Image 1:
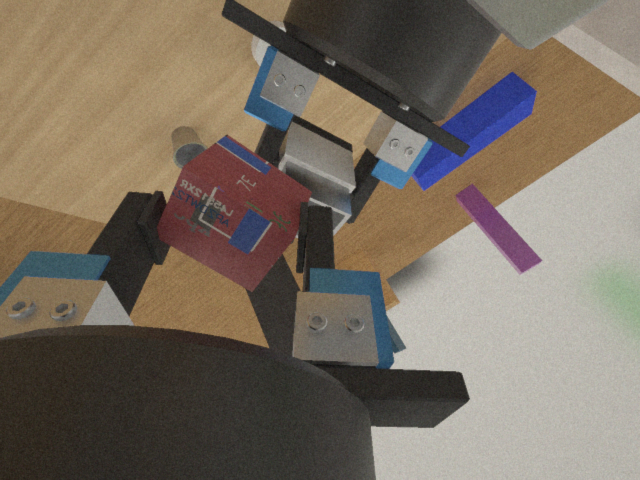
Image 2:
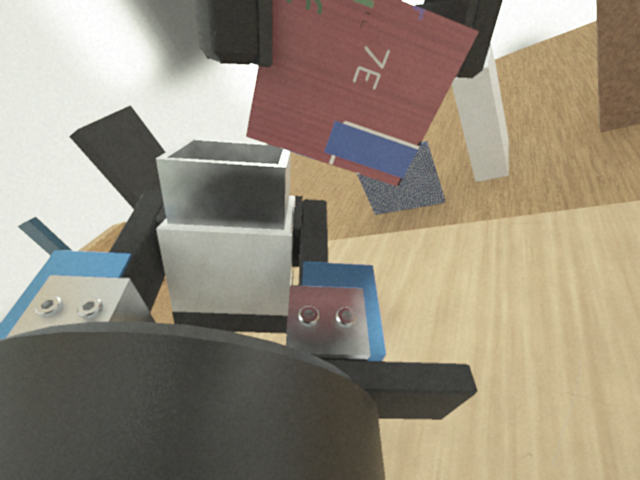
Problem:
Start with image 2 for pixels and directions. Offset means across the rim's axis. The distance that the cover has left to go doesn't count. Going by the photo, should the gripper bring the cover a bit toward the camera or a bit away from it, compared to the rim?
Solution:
A bit away from the camera, 11 mm.
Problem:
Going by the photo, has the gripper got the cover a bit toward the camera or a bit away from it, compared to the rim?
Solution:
A bit toward the camera, 11 mm.
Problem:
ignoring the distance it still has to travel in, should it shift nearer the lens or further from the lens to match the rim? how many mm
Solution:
further from the lens, 11 mm
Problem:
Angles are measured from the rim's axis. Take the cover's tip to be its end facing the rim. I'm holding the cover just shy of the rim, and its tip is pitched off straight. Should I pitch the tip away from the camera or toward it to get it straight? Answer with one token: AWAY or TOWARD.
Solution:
TOWARD
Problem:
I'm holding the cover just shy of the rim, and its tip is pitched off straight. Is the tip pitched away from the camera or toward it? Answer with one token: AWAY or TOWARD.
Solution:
AWAY
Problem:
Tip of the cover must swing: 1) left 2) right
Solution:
2
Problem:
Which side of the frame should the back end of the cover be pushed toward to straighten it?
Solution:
Left
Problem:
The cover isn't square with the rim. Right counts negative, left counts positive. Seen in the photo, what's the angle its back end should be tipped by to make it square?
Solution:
12.2°
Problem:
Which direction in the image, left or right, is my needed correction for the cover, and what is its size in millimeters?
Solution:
Left, 24 mm
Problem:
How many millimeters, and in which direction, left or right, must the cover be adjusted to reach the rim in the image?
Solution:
24 mm, left
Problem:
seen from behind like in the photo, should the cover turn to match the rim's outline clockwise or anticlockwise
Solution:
anticlockwise
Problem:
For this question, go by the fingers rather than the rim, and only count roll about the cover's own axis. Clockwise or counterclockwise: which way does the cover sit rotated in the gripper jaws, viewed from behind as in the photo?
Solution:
Clockwise
